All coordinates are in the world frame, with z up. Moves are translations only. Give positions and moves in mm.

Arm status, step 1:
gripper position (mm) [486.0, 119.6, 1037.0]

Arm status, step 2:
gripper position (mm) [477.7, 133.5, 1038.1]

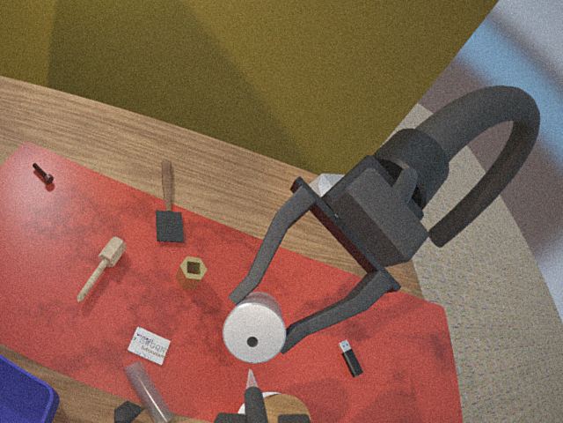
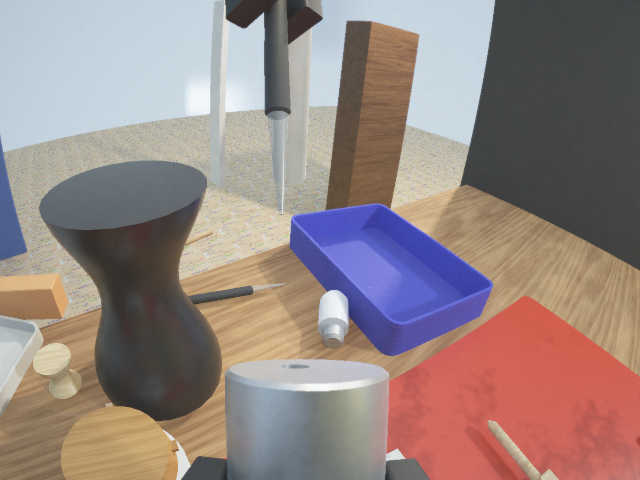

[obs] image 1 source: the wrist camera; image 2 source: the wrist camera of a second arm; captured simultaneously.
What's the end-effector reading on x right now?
477.7 mm
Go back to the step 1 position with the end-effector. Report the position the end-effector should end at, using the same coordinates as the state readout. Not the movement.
[486.0, 119.6, 1037.0]
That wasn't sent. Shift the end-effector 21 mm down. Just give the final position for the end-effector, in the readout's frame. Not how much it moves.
[477.7, 133.5, 1017.1]
